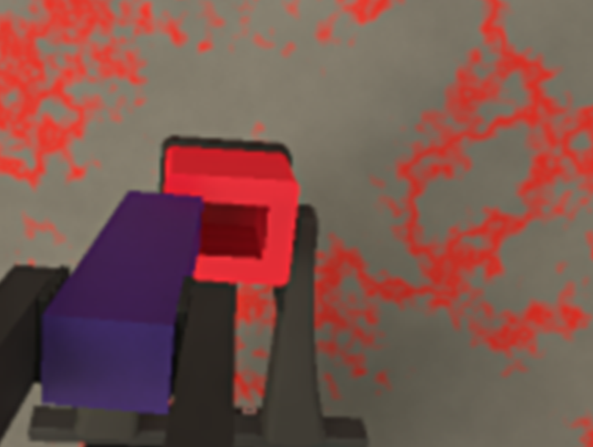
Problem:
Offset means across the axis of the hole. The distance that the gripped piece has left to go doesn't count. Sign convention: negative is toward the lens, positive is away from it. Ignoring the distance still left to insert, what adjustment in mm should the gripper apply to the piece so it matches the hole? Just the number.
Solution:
4.6

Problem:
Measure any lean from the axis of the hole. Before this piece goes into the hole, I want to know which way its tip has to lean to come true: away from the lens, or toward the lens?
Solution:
Toward the lens

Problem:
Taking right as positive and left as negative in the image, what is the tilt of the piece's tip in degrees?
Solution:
4°

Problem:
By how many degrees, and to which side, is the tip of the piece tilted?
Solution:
4° to the right

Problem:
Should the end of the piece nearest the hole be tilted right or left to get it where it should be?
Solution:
left

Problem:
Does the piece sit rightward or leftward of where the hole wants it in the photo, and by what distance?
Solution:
Leftward, 15.5 mm

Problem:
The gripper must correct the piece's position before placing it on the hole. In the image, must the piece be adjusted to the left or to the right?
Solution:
To the right

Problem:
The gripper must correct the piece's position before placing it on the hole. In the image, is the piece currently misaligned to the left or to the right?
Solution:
To the left
